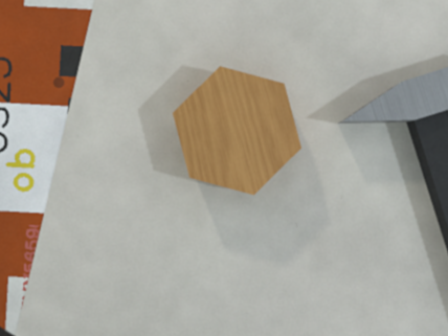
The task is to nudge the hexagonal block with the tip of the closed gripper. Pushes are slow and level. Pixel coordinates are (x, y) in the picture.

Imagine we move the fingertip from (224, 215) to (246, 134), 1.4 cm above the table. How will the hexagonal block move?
It slides, and turns counterclockwise by about 5° (seen from above).
